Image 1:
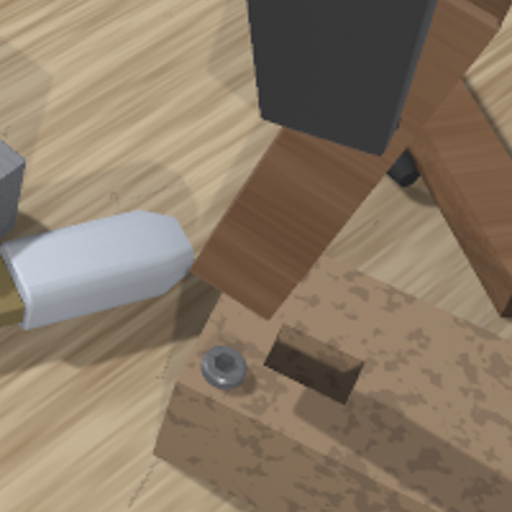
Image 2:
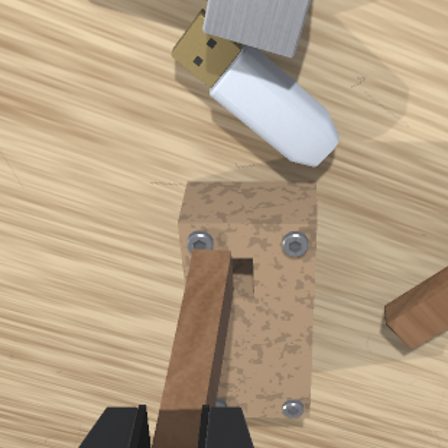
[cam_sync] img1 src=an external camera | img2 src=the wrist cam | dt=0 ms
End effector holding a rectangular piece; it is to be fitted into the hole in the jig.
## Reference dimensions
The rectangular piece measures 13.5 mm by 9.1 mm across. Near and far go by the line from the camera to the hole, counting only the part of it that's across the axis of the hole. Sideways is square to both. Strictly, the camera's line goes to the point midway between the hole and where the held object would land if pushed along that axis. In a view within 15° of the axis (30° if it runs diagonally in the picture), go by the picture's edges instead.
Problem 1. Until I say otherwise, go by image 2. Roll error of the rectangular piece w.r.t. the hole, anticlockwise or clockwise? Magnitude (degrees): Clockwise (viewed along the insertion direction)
Clockwise, 1°
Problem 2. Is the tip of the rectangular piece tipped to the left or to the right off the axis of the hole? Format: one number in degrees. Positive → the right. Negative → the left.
1
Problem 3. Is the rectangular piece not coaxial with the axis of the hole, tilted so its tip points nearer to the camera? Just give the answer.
Yes
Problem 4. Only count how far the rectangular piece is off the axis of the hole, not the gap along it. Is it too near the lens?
Yes
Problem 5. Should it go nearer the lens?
No
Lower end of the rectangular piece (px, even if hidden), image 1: [238, 277]
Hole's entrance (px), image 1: [314, 363]
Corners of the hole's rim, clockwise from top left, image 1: [283, 322], [365, 362], [346, 406], [263, 365]
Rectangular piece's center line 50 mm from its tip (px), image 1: [379, 84]
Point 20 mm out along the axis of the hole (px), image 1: [347, 285]
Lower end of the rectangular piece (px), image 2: [214, 267]
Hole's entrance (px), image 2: [236, 278]
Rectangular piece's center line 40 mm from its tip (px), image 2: [189, 404]
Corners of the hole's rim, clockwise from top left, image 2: [218, 257], [252, 257], [254, 298], [221, 298]
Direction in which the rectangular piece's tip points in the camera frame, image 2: [0.10, -0.82, 0.56]
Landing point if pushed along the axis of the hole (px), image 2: [220, 231]
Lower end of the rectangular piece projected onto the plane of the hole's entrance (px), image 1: [217, 337]
